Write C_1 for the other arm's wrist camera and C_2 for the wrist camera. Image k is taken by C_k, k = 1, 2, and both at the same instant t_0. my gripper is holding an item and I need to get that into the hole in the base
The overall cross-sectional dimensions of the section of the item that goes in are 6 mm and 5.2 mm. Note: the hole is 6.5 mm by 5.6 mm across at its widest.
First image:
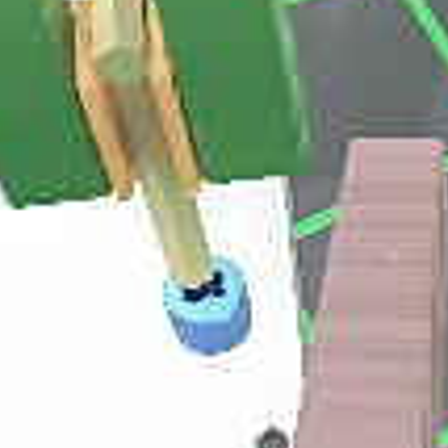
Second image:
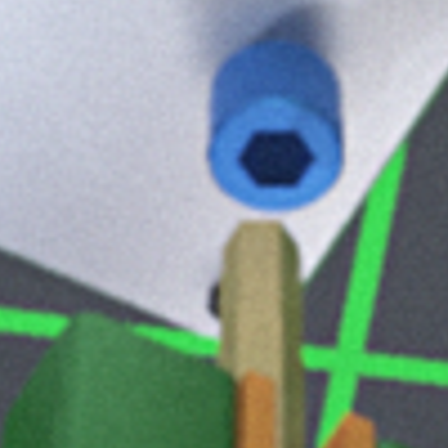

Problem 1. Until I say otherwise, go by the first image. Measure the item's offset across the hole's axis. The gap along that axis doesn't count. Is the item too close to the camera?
Yes.
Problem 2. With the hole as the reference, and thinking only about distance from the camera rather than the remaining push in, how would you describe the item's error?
Closer to the camera than the target
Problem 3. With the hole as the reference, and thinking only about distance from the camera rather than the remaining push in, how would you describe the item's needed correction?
Further from the camera
